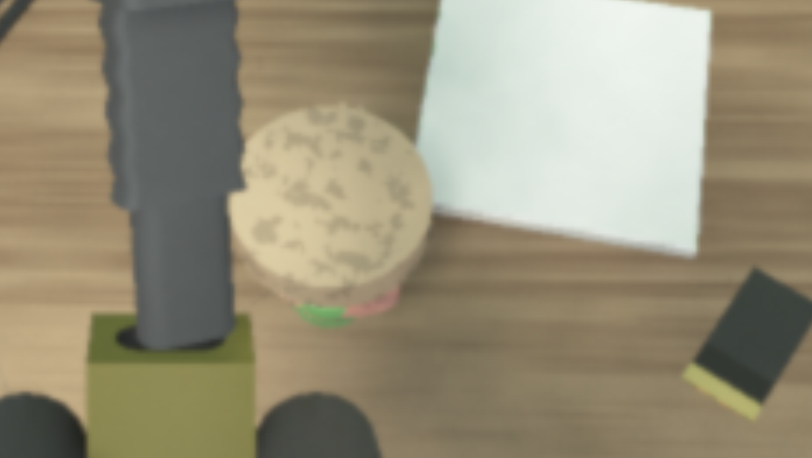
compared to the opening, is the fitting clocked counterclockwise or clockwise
counterclockwise
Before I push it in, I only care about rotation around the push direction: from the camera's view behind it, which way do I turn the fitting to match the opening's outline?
Clockwise
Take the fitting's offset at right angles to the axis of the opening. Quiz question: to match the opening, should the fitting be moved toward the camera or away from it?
Away from it
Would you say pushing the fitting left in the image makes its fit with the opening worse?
No
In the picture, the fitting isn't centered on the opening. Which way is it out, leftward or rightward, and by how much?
Rightward, 1 mm
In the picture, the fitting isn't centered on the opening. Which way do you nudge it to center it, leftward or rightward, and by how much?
Leftward, 1 mm
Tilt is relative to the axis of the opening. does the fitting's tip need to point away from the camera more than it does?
yes
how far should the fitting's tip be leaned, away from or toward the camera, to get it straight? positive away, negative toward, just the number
+4°
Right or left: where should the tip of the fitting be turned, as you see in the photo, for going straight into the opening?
left
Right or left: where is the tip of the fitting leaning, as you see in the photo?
right
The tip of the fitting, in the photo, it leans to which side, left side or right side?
right
